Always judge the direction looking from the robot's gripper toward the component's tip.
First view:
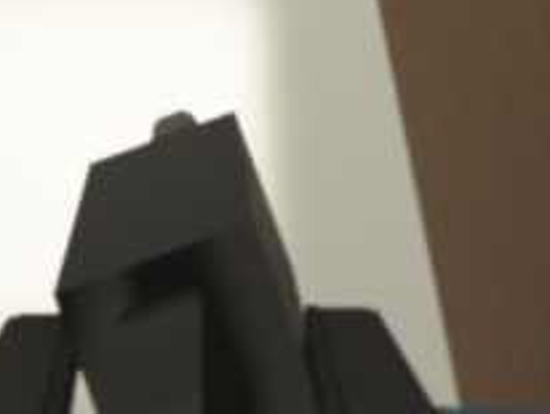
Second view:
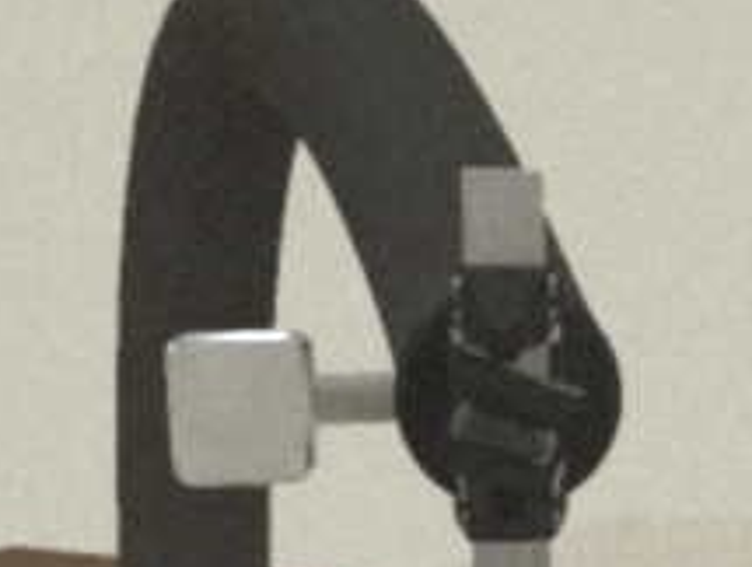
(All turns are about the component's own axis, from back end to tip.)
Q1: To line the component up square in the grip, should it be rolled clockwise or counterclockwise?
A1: Clockwise
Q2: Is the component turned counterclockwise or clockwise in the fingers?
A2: Counterclockwise
